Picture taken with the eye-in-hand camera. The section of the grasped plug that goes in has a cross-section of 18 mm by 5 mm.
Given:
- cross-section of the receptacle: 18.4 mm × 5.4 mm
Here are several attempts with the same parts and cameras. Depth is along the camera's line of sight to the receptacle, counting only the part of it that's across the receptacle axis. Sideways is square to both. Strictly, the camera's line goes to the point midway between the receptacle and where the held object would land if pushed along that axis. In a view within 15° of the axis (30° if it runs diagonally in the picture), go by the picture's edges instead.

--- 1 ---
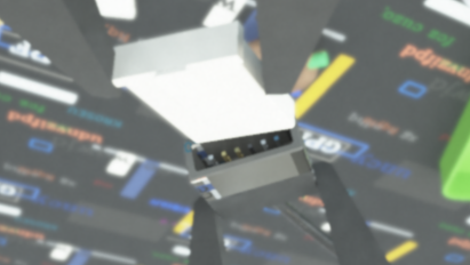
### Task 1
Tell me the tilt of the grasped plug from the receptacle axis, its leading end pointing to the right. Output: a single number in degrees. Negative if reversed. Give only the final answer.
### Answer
9

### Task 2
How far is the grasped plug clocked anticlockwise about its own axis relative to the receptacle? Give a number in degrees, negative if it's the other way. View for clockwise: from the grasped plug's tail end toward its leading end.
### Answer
-13

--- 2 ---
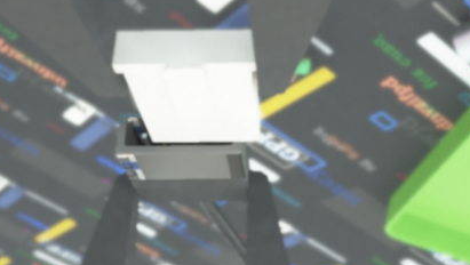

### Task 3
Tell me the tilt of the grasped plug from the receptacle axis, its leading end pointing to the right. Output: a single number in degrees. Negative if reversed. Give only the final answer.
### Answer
0

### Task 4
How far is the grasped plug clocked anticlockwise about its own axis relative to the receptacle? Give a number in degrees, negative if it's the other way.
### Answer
0

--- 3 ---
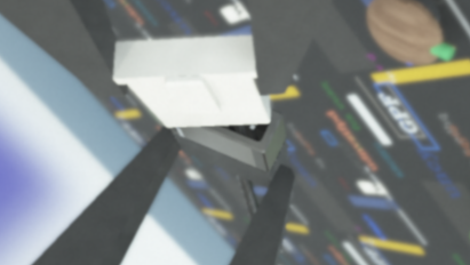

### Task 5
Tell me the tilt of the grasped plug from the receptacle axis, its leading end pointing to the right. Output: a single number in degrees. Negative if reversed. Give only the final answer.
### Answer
4

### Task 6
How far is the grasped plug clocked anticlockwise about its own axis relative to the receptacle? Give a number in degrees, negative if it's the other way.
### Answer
25

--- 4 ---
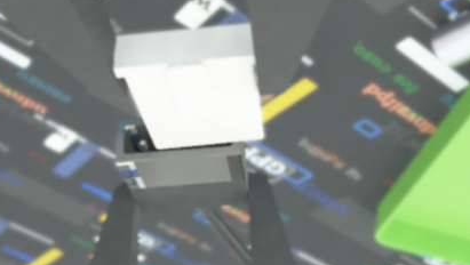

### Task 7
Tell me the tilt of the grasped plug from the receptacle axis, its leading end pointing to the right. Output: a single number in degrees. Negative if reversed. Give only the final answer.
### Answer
1

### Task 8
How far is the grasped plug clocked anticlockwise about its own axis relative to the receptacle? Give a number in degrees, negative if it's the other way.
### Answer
1

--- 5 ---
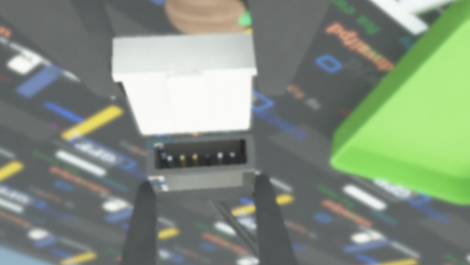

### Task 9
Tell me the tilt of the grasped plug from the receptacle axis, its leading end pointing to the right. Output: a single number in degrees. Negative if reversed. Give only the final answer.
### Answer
0

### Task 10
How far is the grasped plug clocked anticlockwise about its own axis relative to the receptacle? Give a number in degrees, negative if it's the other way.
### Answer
0

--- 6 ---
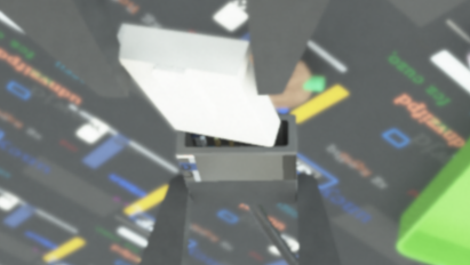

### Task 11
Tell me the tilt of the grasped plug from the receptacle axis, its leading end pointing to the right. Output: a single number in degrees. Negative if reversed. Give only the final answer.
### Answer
11

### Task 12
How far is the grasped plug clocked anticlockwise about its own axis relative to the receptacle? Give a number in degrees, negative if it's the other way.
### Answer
-16

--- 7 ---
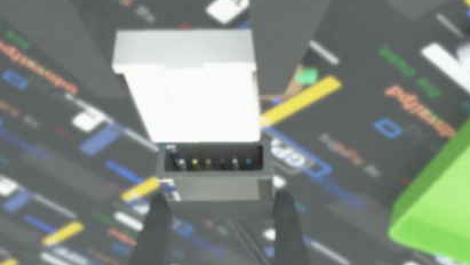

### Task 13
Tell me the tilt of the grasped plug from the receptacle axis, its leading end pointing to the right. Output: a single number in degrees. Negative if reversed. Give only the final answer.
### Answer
0

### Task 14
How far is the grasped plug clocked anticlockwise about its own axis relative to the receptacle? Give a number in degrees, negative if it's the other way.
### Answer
0

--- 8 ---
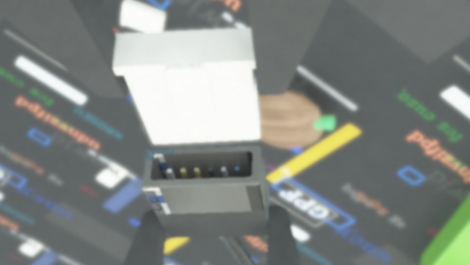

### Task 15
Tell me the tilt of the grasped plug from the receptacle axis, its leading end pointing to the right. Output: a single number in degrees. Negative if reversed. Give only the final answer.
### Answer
-1

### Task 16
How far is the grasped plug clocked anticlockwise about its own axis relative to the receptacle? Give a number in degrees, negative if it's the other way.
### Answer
2
